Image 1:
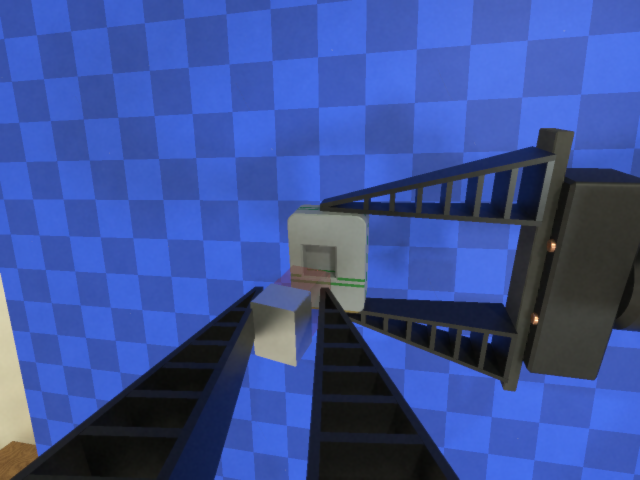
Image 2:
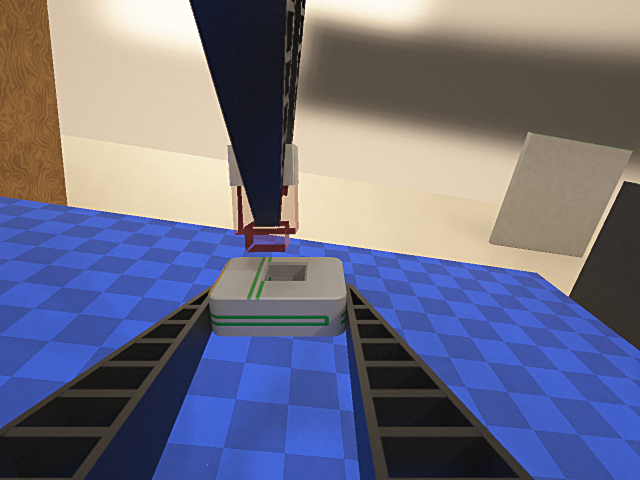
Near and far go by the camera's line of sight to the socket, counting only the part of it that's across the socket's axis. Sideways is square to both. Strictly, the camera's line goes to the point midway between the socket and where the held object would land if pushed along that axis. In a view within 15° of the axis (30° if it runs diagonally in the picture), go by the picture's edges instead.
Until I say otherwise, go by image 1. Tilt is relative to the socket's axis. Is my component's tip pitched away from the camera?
No.
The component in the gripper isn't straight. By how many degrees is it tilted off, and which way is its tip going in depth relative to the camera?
5°, tip toward the camera
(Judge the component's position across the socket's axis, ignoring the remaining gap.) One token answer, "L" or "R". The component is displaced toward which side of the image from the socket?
R
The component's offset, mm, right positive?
3.2 mm
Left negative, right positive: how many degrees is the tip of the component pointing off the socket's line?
8°
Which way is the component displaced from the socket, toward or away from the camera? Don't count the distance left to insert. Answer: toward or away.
away
